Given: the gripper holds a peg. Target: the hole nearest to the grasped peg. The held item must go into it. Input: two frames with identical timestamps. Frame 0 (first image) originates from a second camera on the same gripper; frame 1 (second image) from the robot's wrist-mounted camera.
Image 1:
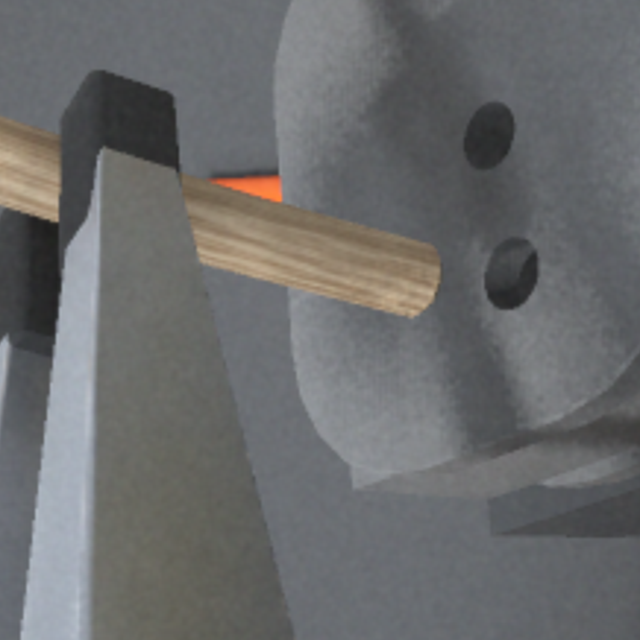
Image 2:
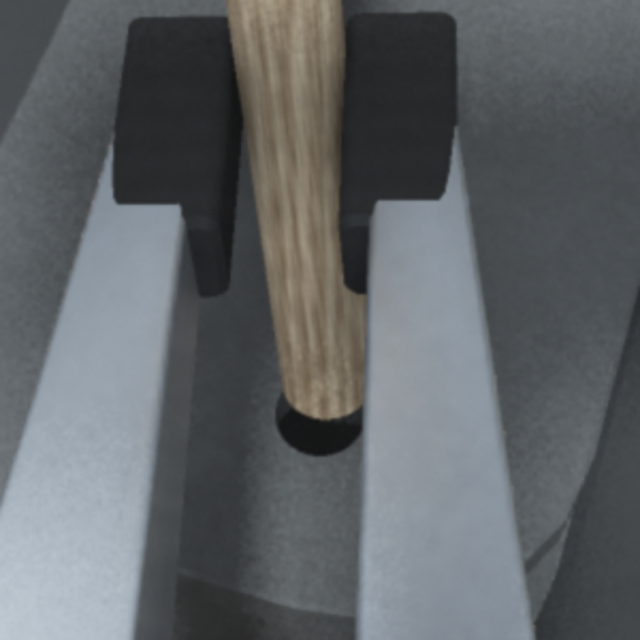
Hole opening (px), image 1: [511, 273]
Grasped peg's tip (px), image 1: [425, 281]
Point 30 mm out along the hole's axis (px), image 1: [274, 221]
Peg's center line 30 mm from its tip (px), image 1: [129, 200]
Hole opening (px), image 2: [320, 414]
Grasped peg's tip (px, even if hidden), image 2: [328, 386]
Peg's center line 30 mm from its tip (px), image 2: [298, 129]
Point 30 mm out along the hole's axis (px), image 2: [326, 237]
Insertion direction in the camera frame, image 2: [-0.06, 0.54, 0.84]
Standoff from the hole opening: 14.1 mm
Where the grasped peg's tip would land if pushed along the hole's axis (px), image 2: [325, 459]
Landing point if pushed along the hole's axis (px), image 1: [528, 301]
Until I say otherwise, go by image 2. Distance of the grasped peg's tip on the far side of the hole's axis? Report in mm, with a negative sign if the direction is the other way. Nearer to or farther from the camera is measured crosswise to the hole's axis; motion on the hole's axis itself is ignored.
-4.1
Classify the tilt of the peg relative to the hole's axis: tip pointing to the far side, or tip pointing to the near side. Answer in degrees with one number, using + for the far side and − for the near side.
-8
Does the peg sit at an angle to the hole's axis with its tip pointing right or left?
Right
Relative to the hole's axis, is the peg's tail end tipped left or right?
Left
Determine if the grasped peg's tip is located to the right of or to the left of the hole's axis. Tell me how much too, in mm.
Right, 0.6 mm
